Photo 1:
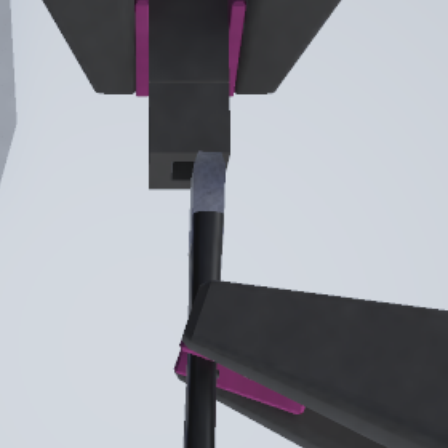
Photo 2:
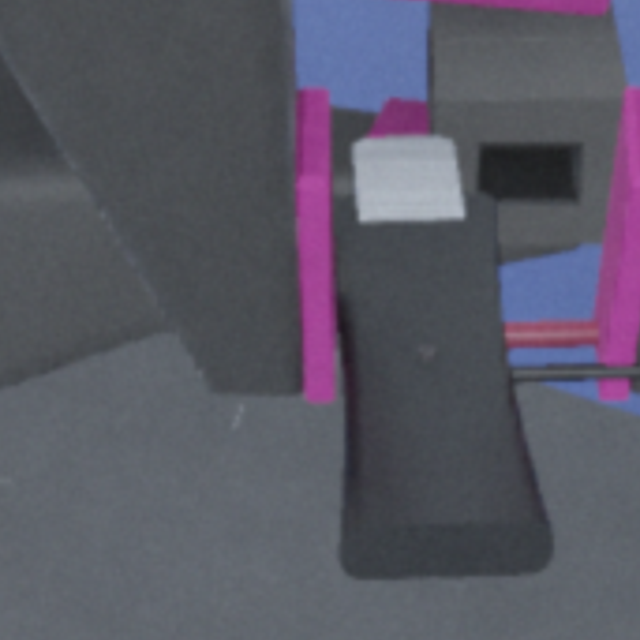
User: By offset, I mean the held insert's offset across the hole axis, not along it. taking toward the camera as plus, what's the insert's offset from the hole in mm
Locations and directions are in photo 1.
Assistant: +8.1 mm
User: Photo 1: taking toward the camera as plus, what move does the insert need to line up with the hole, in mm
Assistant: -8.1 mm
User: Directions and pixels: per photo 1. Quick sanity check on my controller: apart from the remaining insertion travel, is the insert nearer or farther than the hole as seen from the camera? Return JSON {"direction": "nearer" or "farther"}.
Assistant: {"direction": "nearer"}
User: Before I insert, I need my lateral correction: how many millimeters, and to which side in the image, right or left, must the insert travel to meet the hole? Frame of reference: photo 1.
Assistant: 2.5 mm, left
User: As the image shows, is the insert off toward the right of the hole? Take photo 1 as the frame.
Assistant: Yes
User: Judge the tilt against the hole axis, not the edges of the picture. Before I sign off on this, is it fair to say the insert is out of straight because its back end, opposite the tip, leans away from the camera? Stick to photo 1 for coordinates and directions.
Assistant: Yes
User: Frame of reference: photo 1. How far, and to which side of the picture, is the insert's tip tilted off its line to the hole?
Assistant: 3° to the right
